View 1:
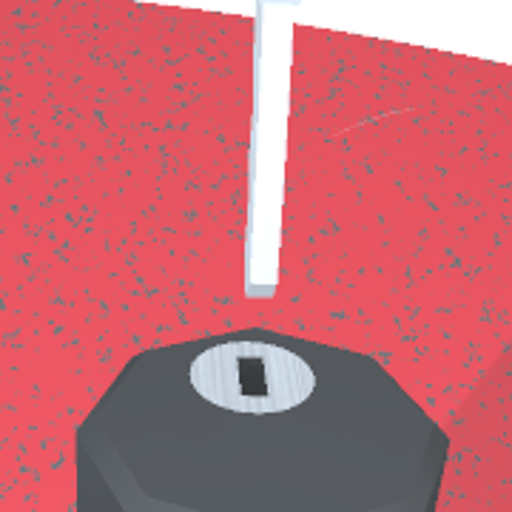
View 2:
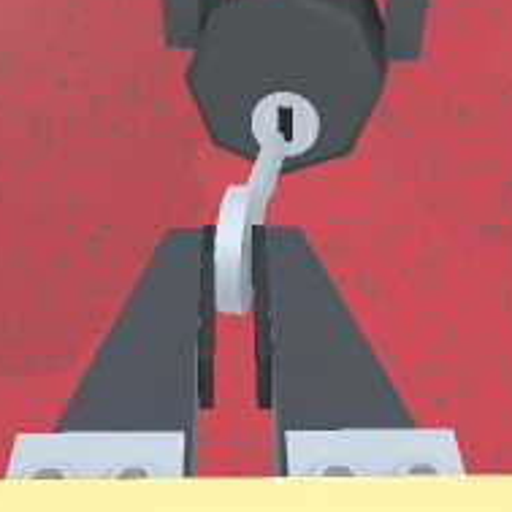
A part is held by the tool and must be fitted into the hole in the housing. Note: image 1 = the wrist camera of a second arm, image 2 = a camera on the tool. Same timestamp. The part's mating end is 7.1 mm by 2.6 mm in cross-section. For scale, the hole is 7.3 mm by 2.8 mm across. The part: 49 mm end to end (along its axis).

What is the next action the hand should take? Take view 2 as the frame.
It's lined up and straight, so push it straight in.
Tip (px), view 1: (258, 291)
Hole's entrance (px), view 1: (252, 376)
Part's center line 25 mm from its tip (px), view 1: (271, 56)
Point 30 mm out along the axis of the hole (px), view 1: (270, 110)
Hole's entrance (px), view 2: (285, 124)
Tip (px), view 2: (277, 144)
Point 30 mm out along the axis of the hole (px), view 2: (259, 190)
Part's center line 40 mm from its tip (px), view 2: (238, 249)
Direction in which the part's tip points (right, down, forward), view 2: [0.17, -0.41, 0.90]
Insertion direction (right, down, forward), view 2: [0.18, -0.40, 0.90]
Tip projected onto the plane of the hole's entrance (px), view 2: (285, 123)
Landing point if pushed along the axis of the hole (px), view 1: (252, 376)
